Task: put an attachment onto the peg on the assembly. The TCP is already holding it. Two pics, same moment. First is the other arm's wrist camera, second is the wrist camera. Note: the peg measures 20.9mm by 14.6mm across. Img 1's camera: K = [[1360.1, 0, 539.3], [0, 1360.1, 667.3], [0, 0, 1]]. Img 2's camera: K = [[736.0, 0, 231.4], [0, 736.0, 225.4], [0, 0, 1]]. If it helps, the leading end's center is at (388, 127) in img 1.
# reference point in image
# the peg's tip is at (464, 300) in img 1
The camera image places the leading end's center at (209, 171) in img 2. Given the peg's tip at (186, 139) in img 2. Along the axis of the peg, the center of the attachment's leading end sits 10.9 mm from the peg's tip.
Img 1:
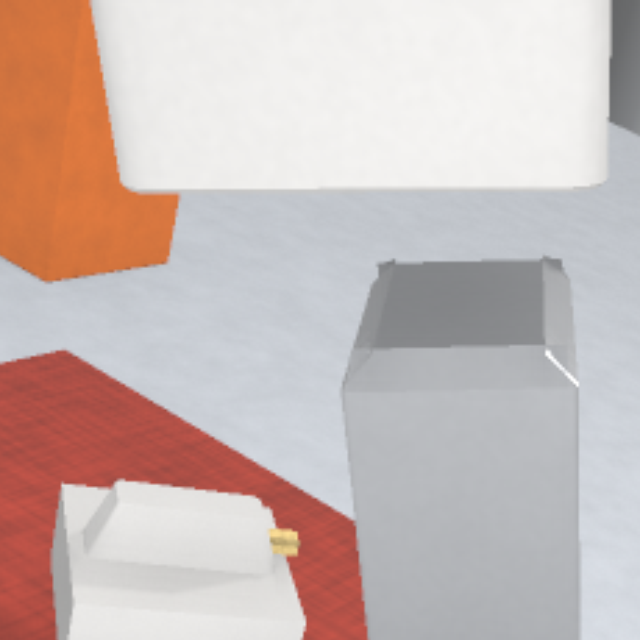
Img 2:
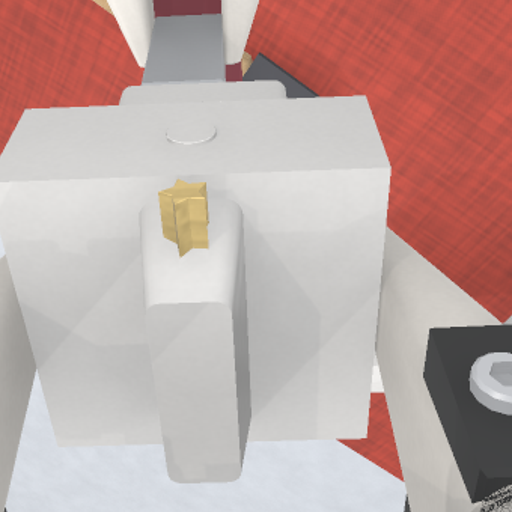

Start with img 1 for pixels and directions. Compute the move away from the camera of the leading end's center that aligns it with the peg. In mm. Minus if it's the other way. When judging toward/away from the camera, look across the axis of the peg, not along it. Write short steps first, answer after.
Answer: Img 1: leading end at (388, 127), peg at (464, 300)
Img 2: leading end at (209, 171), peg at (186, 139)
Let g be the gap along the axis, d the offset away from img 1's camera, and s the offset to the right in img 1
s ≈ -4.1 mm
In img 1 it looks 10.6 mm out along the axis: 0.95 g + 0.32 d + 0.01 s = 10.6
In img 2 it looks 5.0 mm out along the axis: 0.46 g + 0.87 d + 0.2 s = 5.0
Solving: g = 10.9 mm, d = 0.9 mm
Final answer: -0.9
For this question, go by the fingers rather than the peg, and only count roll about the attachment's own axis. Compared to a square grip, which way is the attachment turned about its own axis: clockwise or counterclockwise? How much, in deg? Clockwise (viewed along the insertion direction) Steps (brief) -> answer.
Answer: Across its leading end, its midline runs from (179, 128) to (596, 126)
Square in the fingers, that would run from (179, 128) to (596, 126)
So it's rolled about 0°
Final answer: 0°
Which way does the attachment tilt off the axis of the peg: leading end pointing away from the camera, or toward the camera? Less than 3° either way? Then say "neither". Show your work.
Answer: If it were straight, the attachment would be seen about 78° from end-on
It's seen about 78° from end-on
Its rear end leans 78 - 78 = 0°
Final answer: neither
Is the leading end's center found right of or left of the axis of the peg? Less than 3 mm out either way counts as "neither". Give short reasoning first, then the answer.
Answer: Leading end at (388, 127), peg at (464, 300)
Gap along the axis ≈ 10.9 mm
Pushed straight on, it lands at (402, 299)
Its miss has a component of 61.8 px left
Scale that way ≈ 15.04 px/mm
Offset = 61.8 / 15.04 = 4.1 mm
Final answer: Left
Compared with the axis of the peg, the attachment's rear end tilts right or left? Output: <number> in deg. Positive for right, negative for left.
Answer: 1
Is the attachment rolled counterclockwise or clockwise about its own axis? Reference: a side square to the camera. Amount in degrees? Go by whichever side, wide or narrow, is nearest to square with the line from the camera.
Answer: Clockwise, 6°
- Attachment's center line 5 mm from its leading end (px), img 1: (382, 39)
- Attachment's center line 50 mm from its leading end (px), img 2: (197, 394)
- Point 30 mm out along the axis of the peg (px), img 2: (179, 232)
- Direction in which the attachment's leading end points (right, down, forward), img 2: [0.00, -0.57, 0.82]
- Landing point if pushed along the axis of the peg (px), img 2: (209, 141)
